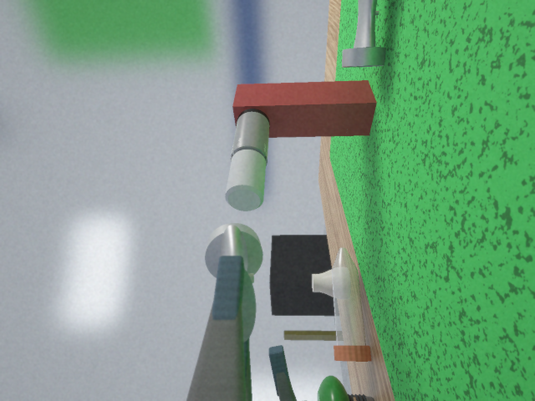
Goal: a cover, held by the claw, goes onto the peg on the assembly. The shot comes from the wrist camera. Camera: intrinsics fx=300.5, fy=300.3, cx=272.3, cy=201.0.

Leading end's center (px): (233, 248)
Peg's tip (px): (244, 200)
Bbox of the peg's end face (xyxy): [227, 189, 260, 211]
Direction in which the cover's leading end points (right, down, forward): [-0.16, -0.28, 0.95]
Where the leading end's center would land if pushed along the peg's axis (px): (240, 197)
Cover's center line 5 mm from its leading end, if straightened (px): (232, 256)

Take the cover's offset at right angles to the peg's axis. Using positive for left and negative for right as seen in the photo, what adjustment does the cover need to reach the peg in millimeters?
-2.5 mm

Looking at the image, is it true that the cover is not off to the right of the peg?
Yes

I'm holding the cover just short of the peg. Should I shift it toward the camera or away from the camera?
I should shift it away from the camera.

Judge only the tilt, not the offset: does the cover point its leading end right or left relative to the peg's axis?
Left

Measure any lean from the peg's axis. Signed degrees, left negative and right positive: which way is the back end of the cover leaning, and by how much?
+5°

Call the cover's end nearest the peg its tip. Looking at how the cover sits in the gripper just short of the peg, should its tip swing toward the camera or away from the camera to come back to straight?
Its tip should swing 33° toward the camera.

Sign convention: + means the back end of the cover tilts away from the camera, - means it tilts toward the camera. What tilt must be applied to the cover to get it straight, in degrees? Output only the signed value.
+33
